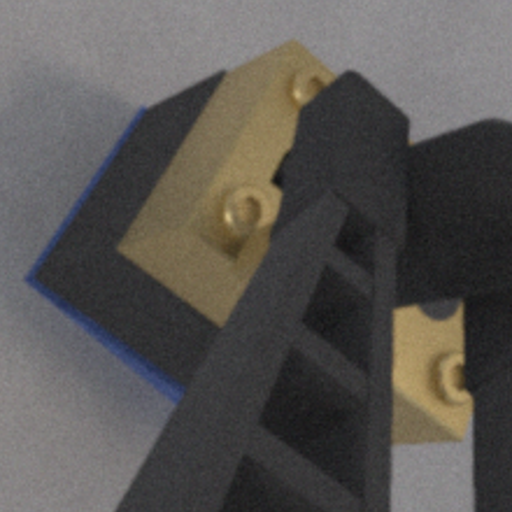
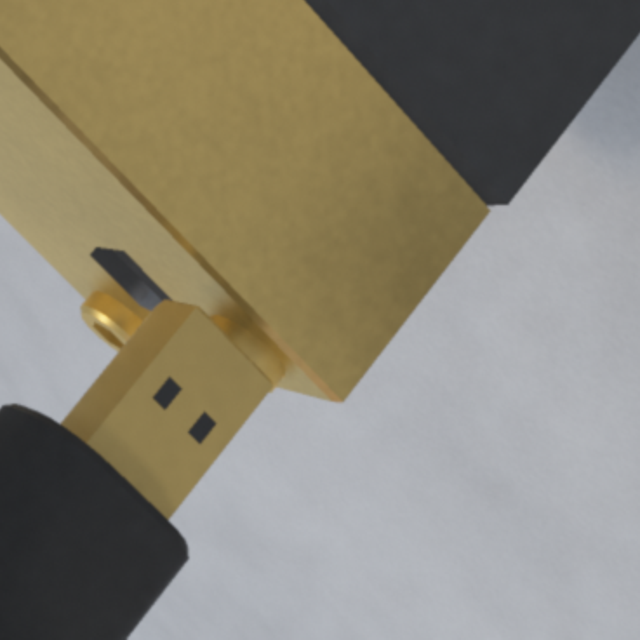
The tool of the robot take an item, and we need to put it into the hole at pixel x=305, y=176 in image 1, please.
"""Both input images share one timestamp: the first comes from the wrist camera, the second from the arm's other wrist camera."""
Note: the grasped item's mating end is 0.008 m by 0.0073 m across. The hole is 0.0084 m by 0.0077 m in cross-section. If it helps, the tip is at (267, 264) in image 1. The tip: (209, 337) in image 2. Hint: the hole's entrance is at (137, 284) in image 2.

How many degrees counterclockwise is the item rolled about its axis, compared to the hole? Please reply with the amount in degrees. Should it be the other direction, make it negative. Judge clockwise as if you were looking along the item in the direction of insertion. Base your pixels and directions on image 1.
-1

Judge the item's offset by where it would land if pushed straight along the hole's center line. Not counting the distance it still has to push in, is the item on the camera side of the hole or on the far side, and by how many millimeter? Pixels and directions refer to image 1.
On the camera side, 10.6 mm.

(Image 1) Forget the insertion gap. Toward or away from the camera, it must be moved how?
Away from the camera
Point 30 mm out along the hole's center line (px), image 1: (456, 123)
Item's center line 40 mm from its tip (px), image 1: (493, 204)
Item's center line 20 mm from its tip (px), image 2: (23, 570)
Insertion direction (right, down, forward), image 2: [0.64, -0.73, 0.22]
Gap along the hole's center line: 2.9 mm
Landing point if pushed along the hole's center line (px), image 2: (234, 305)
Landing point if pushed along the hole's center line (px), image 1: (254, 267)

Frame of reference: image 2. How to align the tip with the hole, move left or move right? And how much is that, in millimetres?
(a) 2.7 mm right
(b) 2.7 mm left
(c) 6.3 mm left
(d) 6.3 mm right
c

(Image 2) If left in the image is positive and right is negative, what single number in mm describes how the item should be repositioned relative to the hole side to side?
+6.3 mm

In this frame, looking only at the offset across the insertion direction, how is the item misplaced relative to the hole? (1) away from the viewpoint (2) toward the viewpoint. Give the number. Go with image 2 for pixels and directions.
2
